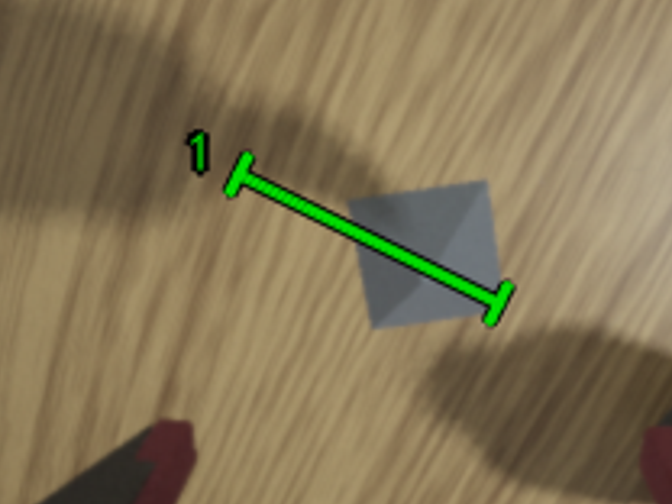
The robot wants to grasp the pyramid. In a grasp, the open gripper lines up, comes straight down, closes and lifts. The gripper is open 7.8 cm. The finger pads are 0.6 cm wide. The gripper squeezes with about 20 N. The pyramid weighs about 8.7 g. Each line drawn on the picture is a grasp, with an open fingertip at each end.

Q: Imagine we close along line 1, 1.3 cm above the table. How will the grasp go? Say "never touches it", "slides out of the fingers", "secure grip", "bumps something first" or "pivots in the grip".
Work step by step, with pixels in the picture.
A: Open fingertips: (238, 174) and (498, 303)
Way in: clear.
The fingers overlap it by 0.3 cm from their tips.
They meet a corner or a slope.
That's too steep for friction to hold.
Answer: slides out of the fingers
